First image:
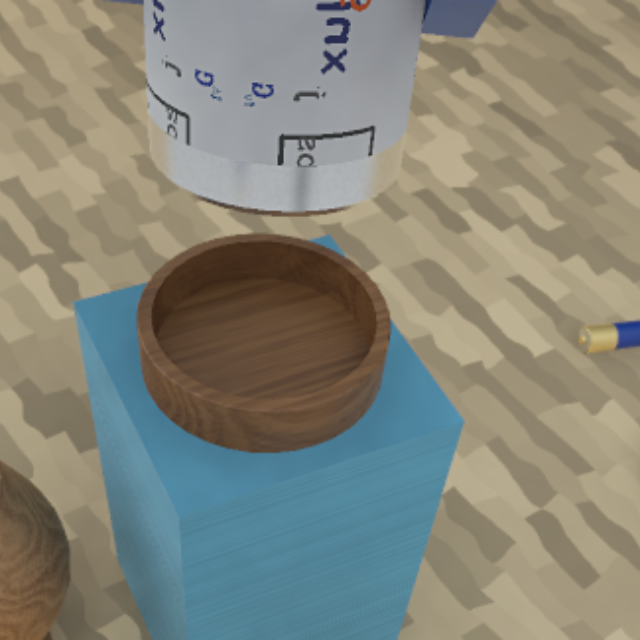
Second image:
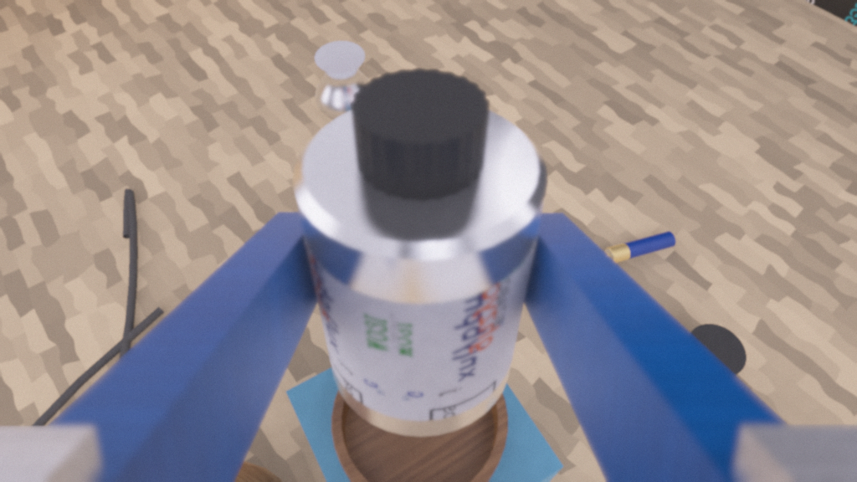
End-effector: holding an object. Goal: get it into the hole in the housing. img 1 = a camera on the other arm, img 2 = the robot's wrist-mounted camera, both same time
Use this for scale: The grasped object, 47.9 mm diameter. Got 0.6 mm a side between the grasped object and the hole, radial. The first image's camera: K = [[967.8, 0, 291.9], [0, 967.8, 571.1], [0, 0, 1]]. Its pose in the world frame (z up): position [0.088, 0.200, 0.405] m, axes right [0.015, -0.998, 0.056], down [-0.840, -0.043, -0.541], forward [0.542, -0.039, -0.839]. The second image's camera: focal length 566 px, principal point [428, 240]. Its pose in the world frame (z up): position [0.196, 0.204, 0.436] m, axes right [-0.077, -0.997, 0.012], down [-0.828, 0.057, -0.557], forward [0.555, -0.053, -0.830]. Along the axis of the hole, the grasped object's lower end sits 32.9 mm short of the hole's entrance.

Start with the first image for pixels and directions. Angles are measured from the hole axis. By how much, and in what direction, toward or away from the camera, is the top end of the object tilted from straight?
11° away from the camera
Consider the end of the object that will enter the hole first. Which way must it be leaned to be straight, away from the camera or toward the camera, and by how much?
Away from the camera, 11°
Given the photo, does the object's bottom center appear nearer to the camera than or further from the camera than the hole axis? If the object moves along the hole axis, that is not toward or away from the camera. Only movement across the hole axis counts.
further
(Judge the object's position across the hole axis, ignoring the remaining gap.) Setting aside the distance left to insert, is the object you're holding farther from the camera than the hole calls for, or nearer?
Farther
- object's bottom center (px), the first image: [275, 162]
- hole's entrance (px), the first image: [264, 315]
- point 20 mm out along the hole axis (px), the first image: [268, 238]
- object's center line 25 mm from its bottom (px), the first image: [283, 19]
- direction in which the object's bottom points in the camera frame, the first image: [-0.07, 0.69, 0.73]
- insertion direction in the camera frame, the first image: [-0.06, 0.54, 0.84]
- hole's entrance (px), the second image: [419, 415]
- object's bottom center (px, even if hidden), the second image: [421, 355]
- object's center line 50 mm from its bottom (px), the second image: [420, 222]
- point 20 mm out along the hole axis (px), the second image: [419, 394]
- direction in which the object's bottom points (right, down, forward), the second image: [-0.01, 0.70, 0.71]
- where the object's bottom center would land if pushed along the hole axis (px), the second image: [421, 395]
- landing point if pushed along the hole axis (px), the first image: [269, 295]
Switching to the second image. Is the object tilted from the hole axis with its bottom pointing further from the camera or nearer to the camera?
nearer
